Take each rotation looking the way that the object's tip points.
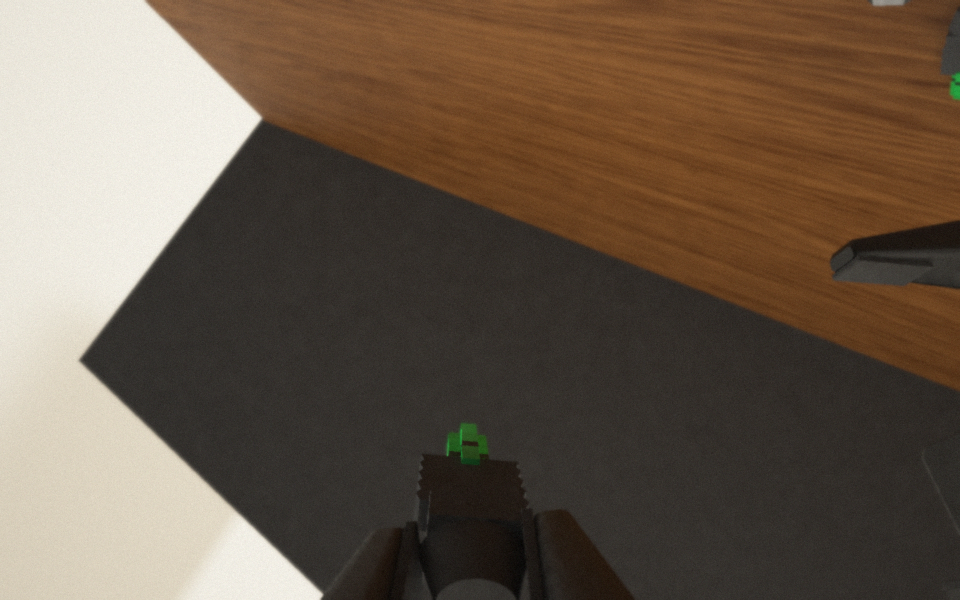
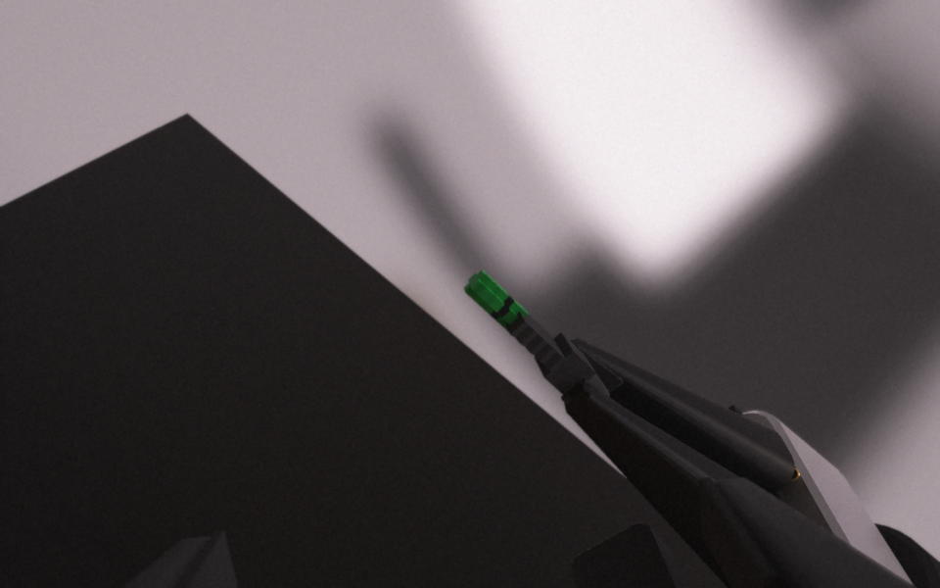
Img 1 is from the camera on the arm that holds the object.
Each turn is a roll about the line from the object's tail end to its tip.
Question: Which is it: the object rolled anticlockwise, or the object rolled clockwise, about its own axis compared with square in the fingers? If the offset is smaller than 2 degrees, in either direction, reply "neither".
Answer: clockwise
